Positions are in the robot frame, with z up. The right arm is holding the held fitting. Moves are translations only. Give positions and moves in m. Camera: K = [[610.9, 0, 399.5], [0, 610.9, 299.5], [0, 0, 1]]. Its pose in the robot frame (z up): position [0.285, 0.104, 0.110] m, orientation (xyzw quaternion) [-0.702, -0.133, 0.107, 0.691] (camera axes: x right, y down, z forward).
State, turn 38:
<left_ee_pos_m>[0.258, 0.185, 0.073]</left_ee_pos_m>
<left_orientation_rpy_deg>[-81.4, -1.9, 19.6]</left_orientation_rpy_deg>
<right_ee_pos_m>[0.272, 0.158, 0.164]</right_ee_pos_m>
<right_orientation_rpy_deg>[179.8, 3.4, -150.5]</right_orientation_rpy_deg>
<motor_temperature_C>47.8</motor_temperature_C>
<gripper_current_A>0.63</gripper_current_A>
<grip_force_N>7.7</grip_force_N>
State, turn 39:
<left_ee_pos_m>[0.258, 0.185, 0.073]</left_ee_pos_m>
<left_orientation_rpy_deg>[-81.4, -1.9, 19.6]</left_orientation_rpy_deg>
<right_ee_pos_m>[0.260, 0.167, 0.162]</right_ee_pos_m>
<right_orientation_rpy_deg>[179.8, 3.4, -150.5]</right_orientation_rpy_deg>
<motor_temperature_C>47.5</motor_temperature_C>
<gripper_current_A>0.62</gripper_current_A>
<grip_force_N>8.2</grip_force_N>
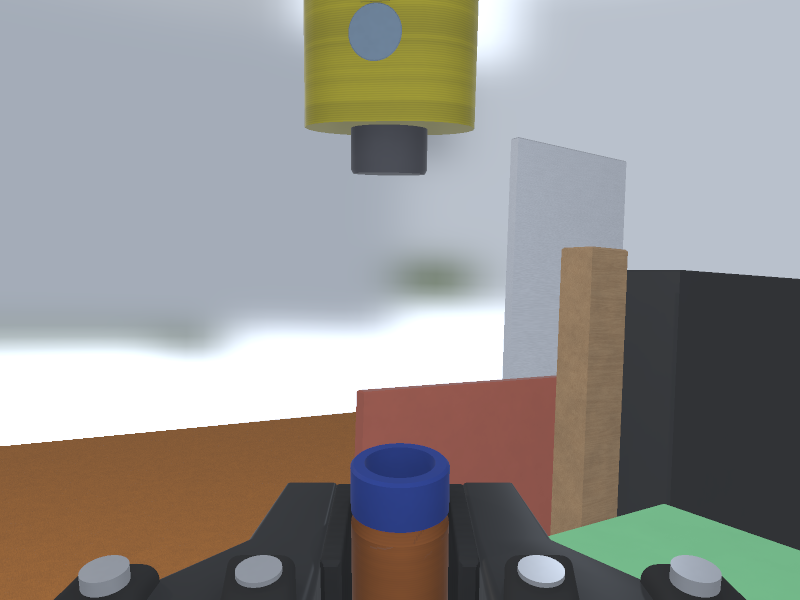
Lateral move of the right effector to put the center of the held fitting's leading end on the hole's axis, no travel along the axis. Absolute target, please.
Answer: [0.261, 0.168, 0.162]
